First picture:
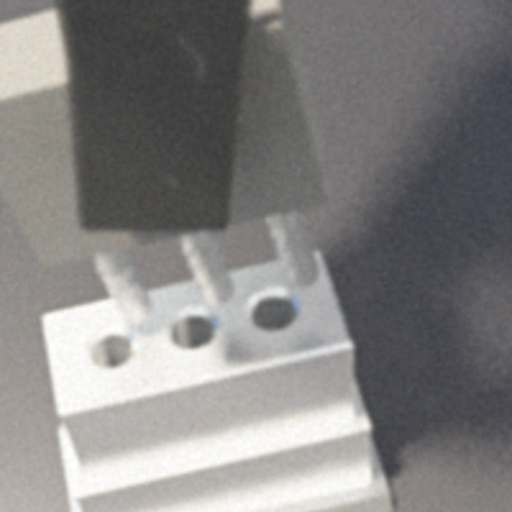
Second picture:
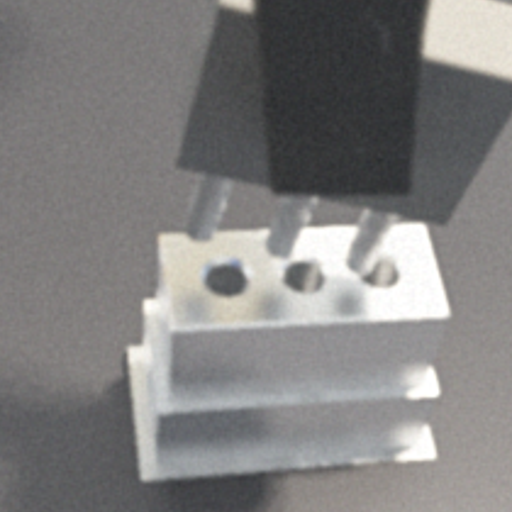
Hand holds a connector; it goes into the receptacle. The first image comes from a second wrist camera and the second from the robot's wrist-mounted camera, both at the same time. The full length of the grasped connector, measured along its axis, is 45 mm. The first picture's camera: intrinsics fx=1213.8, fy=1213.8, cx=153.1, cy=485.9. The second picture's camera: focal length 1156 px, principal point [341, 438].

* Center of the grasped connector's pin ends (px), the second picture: [279, 246]
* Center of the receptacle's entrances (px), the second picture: [304, 273]
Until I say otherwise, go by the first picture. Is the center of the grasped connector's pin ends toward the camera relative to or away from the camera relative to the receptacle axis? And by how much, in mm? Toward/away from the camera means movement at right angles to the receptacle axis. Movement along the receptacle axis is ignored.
0 mm
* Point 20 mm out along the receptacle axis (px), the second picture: [322, 180]
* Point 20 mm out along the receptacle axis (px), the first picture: [174, 234]
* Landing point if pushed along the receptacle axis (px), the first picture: [223, 321]
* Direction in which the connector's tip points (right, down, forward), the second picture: [-0.30, 0.48, 0.82]
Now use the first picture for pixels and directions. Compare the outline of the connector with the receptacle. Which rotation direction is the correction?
Counterclockwise
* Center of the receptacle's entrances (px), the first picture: [192, 329]
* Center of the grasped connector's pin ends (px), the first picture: [218, 292]
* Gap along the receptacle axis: 6 mm
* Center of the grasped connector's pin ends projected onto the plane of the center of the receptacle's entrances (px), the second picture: [275, 274]
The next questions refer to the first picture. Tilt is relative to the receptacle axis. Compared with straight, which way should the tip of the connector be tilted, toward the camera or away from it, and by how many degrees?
Away from the camera, 3°
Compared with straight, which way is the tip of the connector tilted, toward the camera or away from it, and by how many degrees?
Toward the camera, 3°
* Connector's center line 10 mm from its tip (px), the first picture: [199, 244]
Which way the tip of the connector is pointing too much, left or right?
It points too much to the right.
